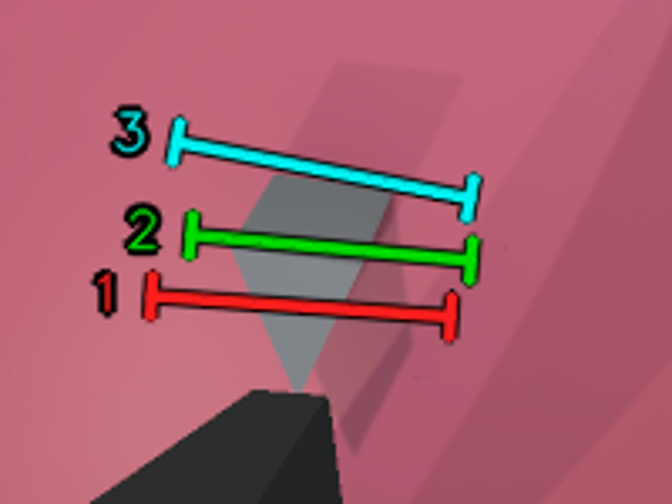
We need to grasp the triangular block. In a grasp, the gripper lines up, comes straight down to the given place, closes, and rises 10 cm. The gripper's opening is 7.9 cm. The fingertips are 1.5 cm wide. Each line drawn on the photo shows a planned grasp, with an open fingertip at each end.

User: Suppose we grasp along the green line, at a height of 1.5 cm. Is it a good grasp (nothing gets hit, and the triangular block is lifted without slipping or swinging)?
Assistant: Yes.
